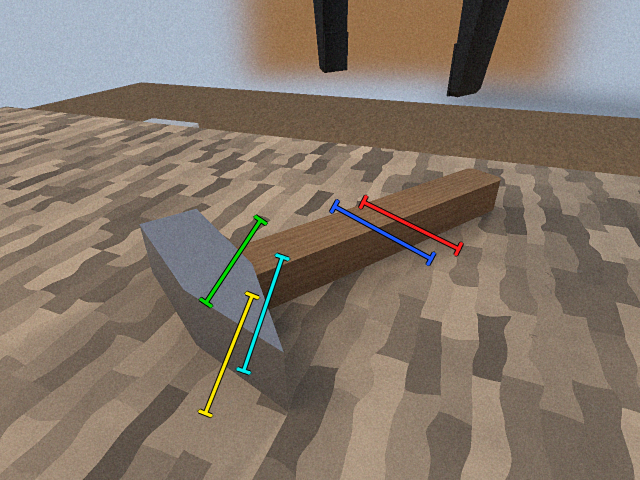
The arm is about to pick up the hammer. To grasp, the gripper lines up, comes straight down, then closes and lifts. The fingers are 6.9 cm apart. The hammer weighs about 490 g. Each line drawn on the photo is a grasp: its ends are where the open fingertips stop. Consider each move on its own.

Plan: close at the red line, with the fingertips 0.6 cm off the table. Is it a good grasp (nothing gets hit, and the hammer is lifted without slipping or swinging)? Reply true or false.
false

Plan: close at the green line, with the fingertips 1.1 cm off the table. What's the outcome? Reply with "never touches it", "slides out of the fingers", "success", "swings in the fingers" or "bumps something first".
bumps something first

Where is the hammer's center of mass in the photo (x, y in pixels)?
[229, 275]
